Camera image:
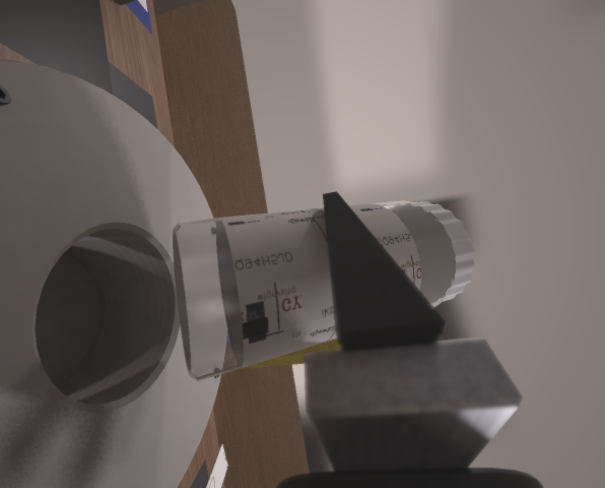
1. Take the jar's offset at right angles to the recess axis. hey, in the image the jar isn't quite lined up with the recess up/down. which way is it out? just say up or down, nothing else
up
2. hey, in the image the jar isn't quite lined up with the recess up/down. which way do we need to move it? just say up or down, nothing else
down
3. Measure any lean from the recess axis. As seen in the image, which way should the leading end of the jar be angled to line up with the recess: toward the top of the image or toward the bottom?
top
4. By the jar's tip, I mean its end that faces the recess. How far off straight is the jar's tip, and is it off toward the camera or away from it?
29°, toward the camera
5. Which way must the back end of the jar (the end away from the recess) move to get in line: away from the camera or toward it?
Toward it
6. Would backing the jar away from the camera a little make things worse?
Yes
